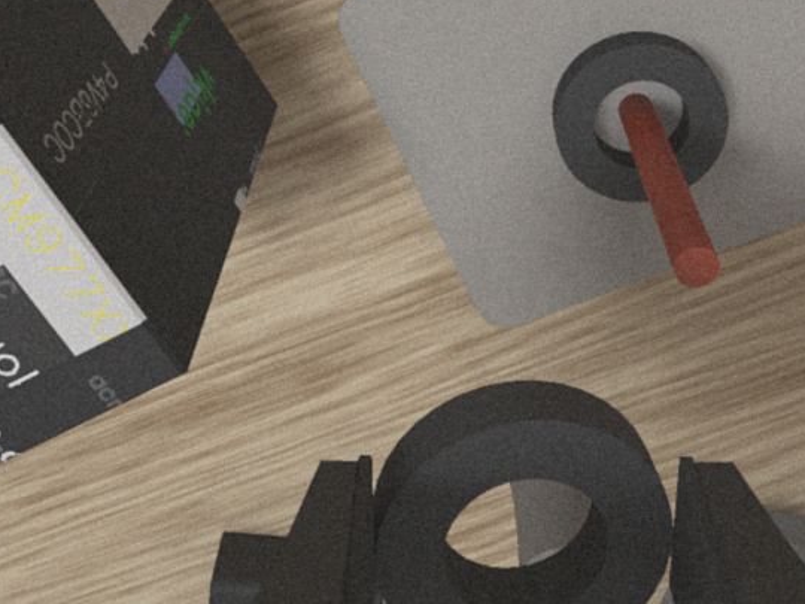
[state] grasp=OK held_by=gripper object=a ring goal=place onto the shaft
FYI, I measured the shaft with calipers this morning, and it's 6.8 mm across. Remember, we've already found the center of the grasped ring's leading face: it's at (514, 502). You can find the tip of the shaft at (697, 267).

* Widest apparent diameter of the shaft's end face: 47 px
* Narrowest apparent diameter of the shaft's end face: 40 px
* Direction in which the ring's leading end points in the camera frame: [-0.11, -0.30, 0.95]
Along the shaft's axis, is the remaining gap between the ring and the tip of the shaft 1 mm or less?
No
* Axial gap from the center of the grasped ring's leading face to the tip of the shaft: 42.5 mm
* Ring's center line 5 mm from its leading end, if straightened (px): (516, 535)
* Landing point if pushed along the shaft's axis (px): (498, 295)
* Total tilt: 7.1 degrees
